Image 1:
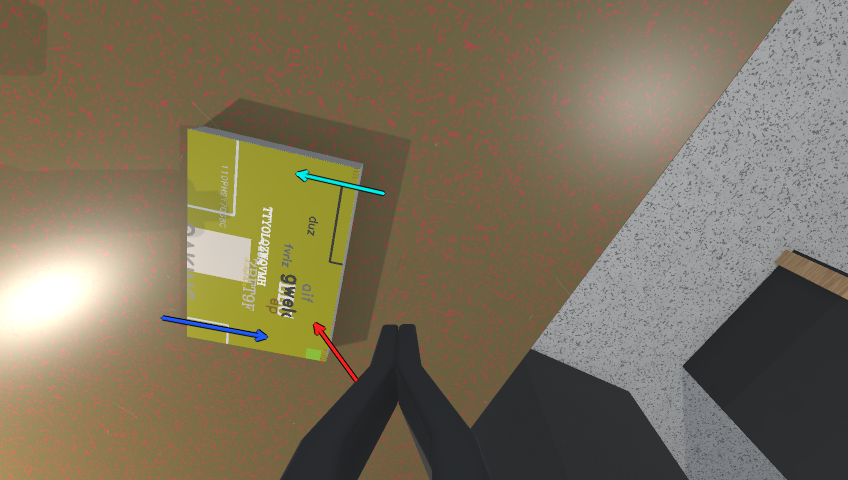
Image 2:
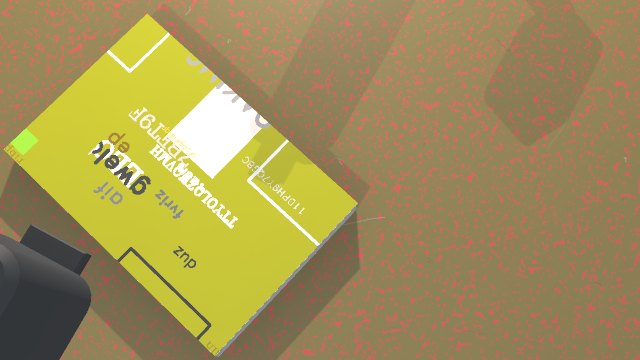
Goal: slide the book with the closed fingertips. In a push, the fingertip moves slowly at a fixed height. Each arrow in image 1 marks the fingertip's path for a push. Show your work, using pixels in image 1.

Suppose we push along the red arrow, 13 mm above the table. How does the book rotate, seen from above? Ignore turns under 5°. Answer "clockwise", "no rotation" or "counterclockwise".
Center of mass: (270, 255)
Path: (356, 380) to (315, 324)
Looking along the push, its line passes 2 mm left of the center of mass.
The fingertip meets that side 50° from head-on, so it slides along it, and the force ends up left of the center of mass.
That turns it clockwise.
Answer: clockwise
